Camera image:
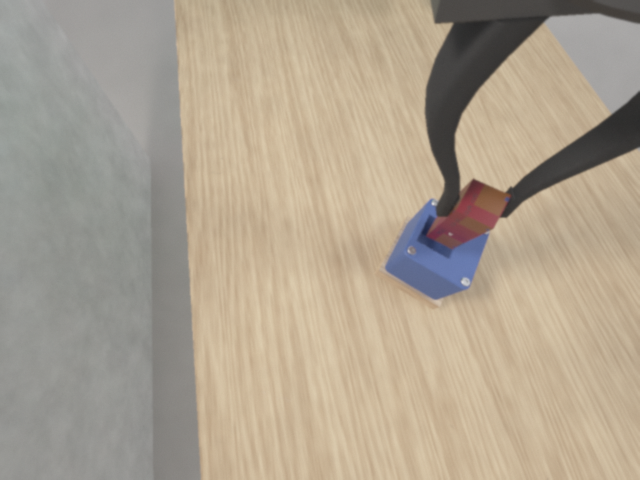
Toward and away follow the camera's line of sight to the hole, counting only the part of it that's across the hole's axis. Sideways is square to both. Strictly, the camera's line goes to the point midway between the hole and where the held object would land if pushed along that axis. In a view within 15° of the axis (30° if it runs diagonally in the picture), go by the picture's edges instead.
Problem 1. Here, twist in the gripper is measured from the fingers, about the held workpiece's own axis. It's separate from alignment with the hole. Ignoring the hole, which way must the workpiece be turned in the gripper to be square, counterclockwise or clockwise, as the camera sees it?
It must be turned counterclockwise in the gripper.

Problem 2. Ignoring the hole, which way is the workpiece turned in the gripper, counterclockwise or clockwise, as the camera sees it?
It's turned clockwise in the gripper.

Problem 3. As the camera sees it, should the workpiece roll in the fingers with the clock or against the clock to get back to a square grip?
against the clock

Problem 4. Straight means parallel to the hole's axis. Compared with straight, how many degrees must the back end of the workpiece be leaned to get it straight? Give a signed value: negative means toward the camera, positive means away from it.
+18°

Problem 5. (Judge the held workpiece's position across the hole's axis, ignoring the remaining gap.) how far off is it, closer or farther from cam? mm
closer, 3 mm

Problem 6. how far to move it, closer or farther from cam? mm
farther, 3 mm

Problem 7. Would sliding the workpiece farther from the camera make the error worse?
No
